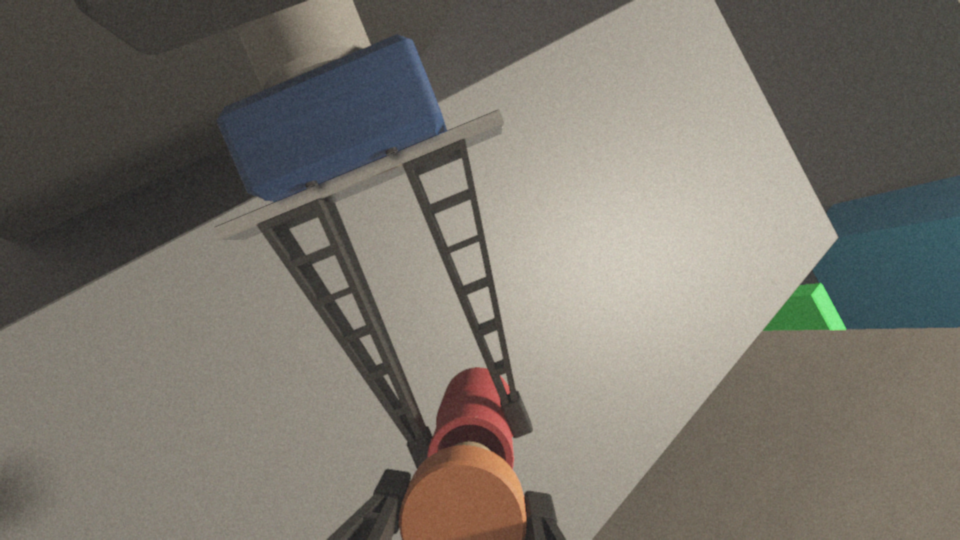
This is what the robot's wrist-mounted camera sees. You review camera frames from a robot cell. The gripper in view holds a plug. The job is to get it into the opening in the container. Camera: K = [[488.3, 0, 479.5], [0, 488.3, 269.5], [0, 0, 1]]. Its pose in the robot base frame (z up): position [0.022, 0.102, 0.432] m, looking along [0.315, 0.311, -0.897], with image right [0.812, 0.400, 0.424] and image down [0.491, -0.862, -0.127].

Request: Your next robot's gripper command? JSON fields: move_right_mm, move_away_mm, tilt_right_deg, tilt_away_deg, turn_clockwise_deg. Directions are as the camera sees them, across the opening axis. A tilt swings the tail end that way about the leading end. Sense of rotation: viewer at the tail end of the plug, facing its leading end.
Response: {"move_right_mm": 0.0, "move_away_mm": 0.0, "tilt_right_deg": 0, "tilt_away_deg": 0, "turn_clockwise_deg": 0}
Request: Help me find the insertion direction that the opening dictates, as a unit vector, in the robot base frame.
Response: [0.33, 0.34, -0.88]
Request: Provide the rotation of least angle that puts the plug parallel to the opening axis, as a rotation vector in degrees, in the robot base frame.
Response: [0, 0, 0]
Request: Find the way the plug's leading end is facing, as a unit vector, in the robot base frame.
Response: [0.33, 0.34, -0.88]
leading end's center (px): [469, 470]
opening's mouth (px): [470, 459]
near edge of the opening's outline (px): [474, 424]
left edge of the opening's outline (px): [435, 454]
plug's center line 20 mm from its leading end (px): [465, 496]
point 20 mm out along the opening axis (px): [467, 482]
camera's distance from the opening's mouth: 20.8 cm
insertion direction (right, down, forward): [0.03, -0.02, 1.00]
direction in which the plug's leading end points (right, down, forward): [0.03, -0.02, 1.00]
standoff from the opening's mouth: 10.1 mm
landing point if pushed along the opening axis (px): [470, 459]
